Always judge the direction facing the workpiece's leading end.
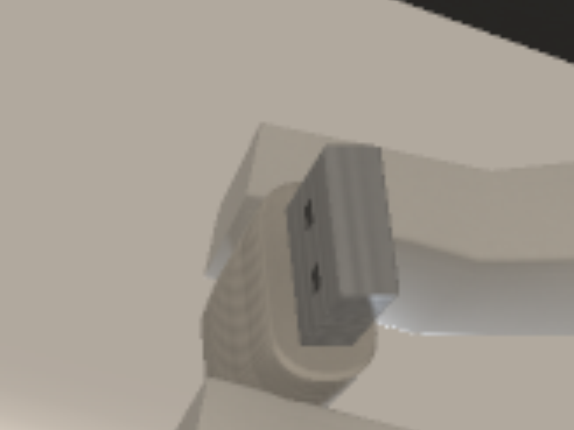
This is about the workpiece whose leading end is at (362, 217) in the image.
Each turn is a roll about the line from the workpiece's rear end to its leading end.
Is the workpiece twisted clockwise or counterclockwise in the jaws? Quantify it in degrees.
17° counterclockwise
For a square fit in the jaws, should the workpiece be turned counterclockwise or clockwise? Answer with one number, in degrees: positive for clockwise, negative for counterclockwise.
+17
